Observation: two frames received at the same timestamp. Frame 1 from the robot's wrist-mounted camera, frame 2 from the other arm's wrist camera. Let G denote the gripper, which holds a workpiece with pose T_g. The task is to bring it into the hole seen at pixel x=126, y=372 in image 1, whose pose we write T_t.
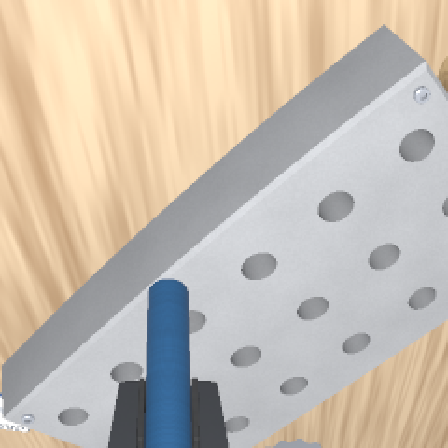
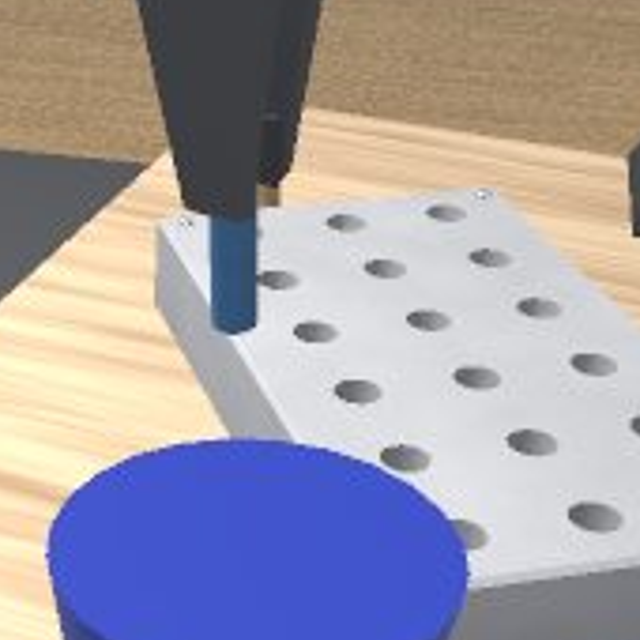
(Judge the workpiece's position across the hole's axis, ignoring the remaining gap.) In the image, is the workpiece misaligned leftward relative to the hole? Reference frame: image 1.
No

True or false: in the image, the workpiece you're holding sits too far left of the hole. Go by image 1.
False

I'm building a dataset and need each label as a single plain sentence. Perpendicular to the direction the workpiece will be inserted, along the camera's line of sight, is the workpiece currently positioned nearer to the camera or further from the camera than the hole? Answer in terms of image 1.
It is positioned nearer to the camera.

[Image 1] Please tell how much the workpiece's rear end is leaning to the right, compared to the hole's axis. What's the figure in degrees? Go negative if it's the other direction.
-10
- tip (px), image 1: [168, 293]
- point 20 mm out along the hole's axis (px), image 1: [136, 430]
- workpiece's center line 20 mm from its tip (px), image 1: [168, 361]
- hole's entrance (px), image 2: [405, 458]
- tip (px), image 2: [235, 320]
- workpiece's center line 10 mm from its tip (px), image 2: [234, 276]
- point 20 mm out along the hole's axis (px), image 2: [419, 361]
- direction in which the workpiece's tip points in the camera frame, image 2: [0.09, 0.69, 0.72]
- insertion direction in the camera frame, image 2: [0.00, 0.79, 0.61]
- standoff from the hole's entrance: 12 mm
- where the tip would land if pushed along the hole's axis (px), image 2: [231, 375]
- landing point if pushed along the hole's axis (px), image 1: [159, 258]

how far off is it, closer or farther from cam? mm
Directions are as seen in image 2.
farther, 25 mm
